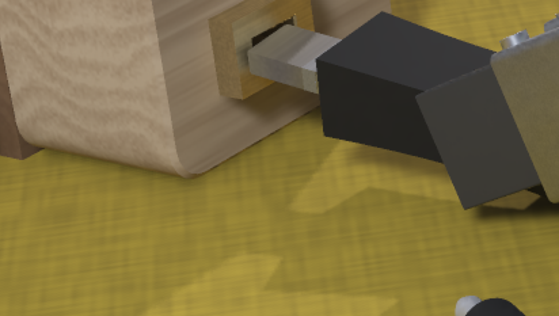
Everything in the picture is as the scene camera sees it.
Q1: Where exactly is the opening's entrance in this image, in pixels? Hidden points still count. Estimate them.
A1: (275, 40)
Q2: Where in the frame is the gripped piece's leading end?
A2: (267, 48)
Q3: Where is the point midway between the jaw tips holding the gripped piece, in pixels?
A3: (495, 125)
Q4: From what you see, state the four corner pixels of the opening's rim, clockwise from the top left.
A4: (253, 39), (294, 17), (298, 41), (256, 64)
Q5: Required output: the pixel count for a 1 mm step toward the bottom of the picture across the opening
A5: 5.5
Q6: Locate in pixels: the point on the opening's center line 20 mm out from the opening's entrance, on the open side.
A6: (361, 54)
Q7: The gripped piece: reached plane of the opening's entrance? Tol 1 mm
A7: Yes
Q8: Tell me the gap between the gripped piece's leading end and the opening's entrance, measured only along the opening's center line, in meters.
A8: 0.0007 m
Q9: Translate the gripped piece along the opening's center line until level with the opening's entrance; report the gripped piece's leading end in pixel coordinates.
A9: (264, 47)
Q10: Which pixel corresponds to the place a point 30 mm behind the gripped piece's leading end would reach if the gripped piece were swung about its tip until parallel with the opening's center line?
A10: (397, 70)
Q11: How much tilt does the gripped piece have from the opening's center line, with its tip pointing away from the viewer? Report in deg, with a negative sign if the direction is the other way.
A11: -4
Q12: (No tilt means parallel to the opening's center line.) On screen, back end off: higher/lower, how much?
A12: Lower, 6°
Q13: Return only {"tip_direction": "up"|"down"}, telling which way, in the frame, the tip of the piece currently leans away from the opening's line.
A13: {"tip_direction": "up"}
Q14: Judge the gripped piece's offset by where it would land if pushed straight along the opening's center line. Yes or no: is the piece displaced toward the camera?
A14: Yes
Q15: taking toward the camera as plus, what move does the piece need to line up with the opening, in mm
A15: -2.9 mm
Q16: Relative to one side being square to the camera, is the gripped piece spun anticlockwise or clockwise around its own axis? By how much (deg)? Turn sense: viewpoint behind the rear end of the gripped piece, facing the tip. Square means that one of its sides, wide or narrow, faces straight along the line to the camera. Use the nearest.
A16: Anticlockwise, 36°
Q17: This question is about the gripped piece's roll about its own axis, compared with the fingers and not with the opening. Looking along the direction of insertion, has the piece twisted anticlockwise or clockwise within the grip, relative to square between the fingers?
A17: anticlockwise
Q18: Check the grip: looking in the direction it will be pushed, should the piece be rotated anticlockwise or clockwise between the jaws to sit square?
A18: It should be rotated clockwise between the jaws.
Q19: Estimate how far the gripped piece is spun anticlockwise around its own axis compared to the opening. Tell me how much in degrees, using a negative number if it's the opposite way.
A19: 5
